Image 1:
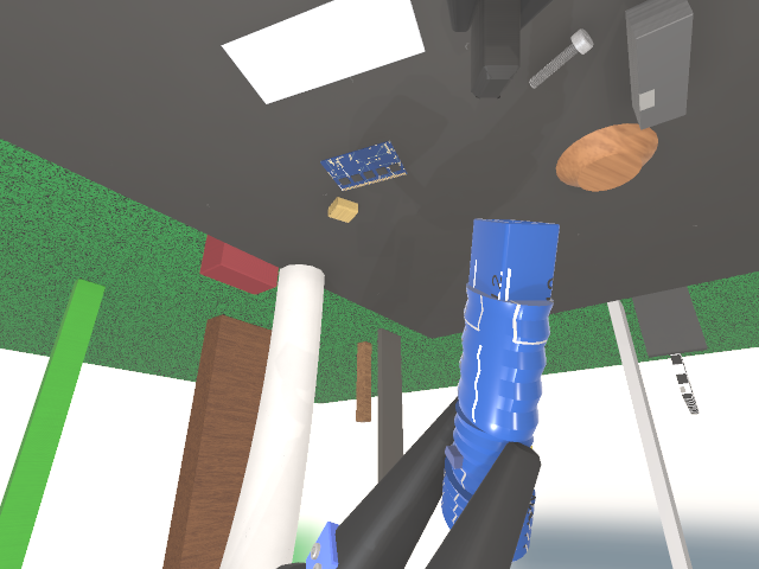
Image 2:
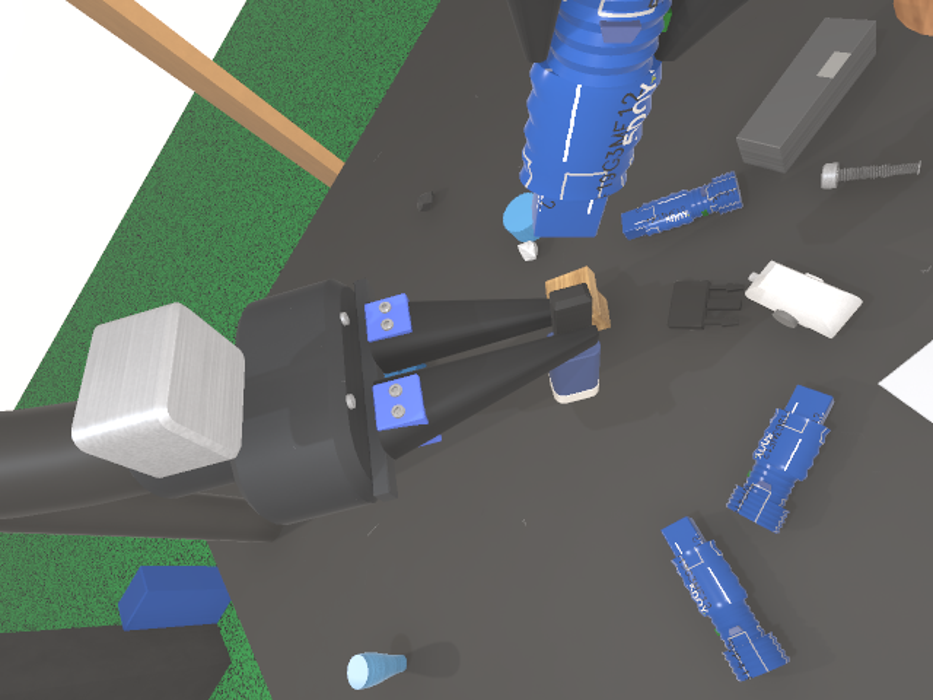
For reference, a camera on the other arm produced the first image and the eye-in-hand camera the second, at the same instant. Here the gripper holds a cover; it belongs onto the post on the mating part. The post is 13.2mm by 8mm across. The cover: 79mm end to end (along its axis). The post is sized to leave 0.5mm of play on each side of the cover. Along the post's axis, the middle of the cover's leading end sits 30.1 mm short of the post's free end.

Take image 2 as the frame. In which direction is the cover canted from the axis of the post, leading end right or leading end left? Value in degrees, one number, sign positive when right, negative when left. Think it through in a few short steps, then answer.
Leading end at [563, 220]
50 mm back along its center line: [601, 47]
If it were straight, that would be at [554, 51]
The difference has a component of 47.5 px right
At about 5.11 px/mm, that's 47.5 / 5.11 = 9.3 mm
Its tail end leans asin(9.3 / 50) = 11° that way, so its leading end points left
Answer: -11
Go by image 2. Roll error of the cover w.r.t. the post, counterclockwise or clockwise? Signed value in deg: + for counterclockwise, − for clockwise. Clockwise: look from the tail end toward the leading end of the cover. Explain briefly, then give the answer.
Across its leading end, its midline runs from [532, 221] to [593, 220]
Matched to the post, that would run from [533, 225] to [592, 216]
So it's rolled about 11° clockwise
Answer: -11
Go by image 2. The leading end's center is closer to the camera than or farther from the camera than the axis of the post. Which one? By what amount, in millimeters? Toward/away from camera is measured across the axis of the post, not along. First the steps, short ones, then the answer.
Image 2: leading end at [563, 220], post at [570, 293]
Image 1: leading end at [513, 221], post at [493, 89]
Let g be the gap along the axis, d the offset away from image 2's camera, and s the offset to the right in image 2
s ≈ -1.2 mm
In image 2 it looks 20.7 mm out along the axis: 0.57 g + 0.82 d = 20.7
In image 1 it looks 28.0 mm out along the axis: 0.92 g + 0.2 d + 0.35 s = 28.0
Solving: g = 29.9 mm, d = 4.4 mm
Answer: farther, 4.4 mm
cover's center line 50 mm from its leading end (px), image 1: [493, 421]
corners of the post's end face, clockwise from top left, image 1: [487, 77], [514, 77], [499, 99], [475, 99]
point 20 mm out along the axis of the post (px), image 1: [493, 176]
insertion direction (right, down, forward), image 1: [0.00, -1.00, -0.01]
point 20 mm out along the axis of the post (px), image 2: [568, 255]
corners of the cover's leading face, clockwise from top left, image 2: [531, 205], [591, 204], [596, 237], [533, 237]
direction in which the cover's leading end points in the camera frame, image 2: [0.01, 0.48, 0.88]
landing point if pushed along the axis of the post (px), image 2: [566, 282]
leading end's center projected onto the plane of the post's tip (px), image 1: [514, 88]
